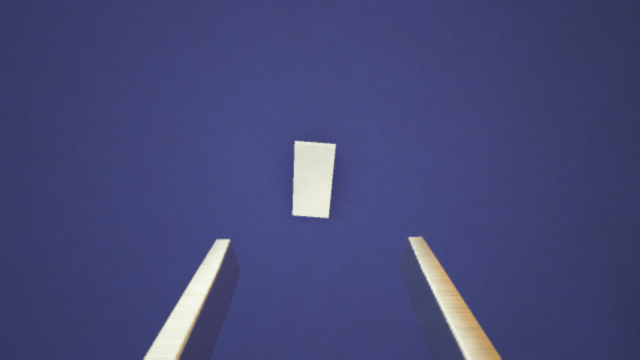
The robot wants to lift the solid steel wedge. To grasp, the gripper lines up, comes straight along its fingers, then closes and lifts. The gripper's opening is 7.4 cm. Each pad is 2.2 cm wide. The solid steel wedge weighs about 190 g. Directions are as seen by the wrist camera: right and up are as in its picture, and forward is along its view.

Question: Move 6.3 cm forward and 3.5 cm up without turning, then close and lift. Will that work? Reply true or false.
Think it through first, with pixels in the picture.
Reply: Open fingertips: [267, 178] and [372, 177]
Their height above the table: 2.5 cm
Way in: clear.
Between the pads: nothing. They close 0.5 cm short of it.
Answer: false
